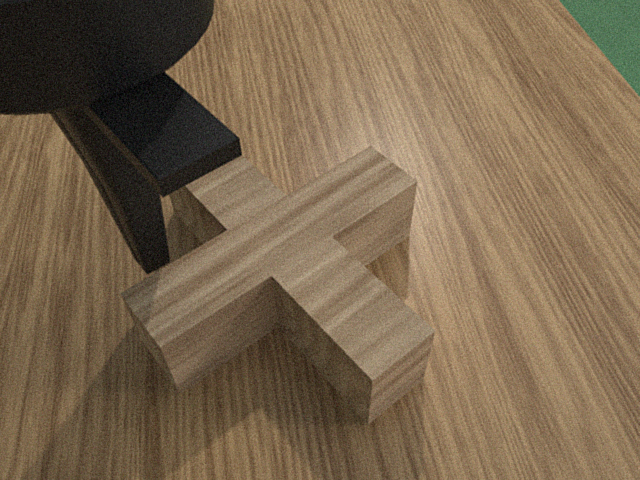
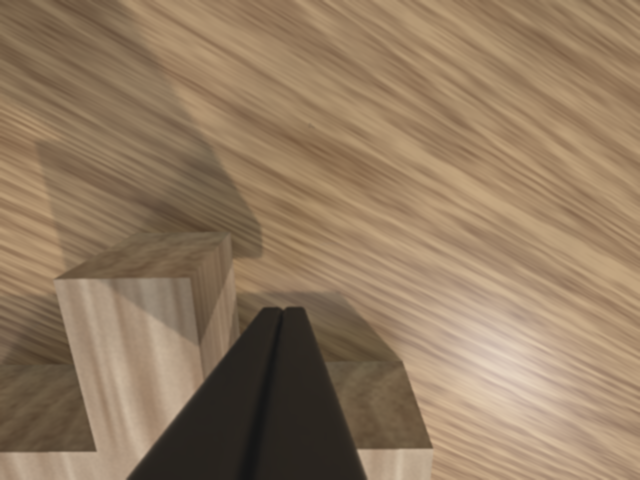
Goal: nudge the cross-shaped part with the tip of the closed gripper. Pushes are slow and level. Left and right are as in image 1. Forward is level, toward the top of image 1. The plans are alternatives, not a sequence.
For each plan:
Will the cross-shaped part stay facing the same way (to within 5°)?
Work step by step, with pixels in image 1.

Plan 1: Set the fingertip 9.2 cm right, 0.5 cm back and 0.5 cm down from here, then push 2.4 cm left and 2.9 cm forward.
Center of mass: [282, 260]
Path: [387, 275] to [326, 221]
Looking along the push, its line passes 2.8 cm right of the center of mass.
Pushing on the right turns it counterclockwise.
Answer: No.

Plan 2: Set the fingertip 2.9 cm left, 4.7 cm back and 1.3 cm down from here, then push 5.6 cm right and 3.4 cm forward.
Center of mass: [282, 260]
Path: [60, 387] to [223, 307]
Looking along the push, its line passes 0.1 cm right of the center of mass.
That leaves almost no lever to turn it.
Answer: Yes.

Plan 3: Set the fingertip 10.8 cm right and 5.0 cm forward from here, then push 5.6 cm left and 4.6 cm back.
Center of mass: [282, 260]
Path: [415, 168] to [286, 250]
Looking along the push, its line passes 0.1 cm right of the center of mass.
That leaves almost no lever to turn it.
Answer: Yes.

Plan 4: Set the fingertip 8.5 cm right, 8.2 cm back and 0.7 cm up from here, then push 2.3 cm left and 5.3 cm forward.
Center of mass: [282, 260]
Path: [385, 462] to [309, 312]
Looking along the push, its line passes 0.2 cm left of the center of mass.
The fingertip meets that side 74° from head-on, so it slides along it, and the force ends up right of the center of mass.
That turns it counterclockwise.
Answer: No.

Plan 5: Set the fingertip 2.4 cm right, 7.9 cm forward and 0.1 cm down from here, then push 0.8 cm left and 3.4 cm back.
Center of mass: [282, 260]
Path: [232, 131] to [206, 181]
Looking along the push, its line passes 4.5 cm right of the center of mass.
Pushing on the right turns it counterclockwise.
Answer: No.

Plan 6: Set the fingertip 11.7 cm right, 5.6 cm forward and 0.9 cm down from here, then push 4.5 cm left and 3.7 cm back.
Center of mass: [282, 260]
Path: [432, 174] to [334, 237]
The line of the push goes through the center of mass.
That leaves almost no lever to turn it.
Answer: Yes.
